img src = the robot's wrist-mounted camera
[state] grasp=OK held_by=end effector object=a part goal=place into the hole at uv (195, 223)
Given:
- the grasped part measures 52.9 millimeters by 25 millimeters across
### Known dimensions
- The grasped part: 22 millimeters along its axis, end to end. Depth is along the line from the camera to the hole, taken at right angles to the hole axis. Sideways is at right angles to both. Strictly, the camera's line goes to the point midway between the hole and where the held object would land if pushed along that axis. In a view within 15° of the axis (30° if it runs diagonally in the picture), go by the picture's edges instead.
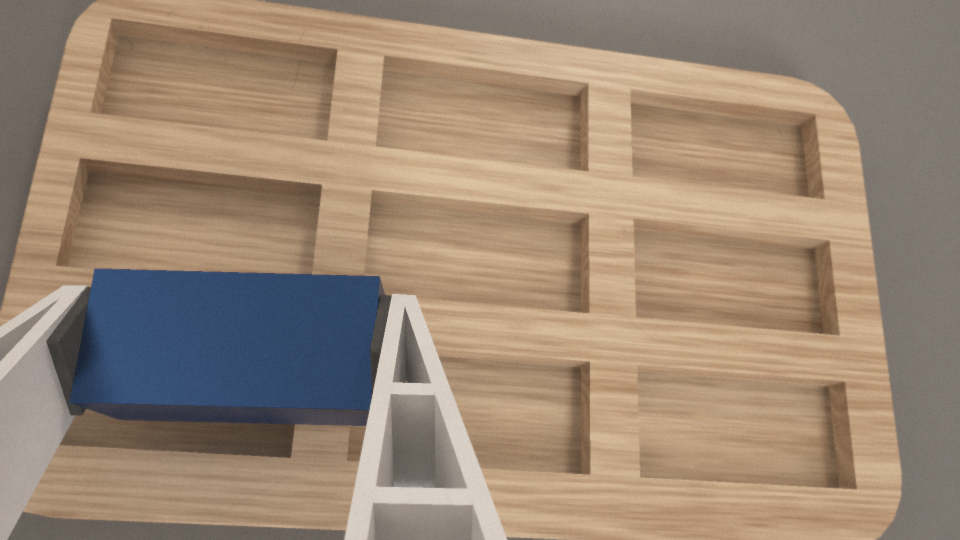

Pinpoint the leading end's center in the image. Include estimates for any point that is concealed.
[258, 362]
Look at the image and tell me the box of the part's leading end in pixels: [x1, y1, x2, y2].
[119, 301, 389, 426]
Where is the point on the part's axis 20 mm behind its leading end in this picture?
[231, 339]
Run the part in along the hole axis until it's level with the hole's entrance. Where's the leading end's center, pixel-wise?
[260, 368]
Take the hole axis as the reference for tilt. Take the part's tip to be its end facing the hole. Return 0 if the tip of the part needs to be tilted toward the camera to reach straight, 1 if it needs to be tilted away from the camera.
1
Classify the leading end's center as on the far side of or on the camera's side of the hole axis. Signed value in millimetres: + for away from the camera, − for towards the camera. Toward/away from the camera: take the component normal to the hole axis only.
-36.4
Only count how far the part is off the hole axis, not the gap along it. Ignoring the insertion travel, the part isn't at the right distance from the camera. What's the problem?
It's too close to the camera.
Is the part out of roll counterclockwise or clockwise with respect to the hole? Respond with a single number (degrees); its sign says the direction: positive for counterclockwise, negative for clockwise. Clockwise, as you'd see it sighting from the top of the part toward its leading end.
1
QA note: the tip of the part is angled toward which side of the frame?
Right
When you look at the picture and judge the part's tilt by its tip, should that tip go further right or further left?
The tip should go further left.
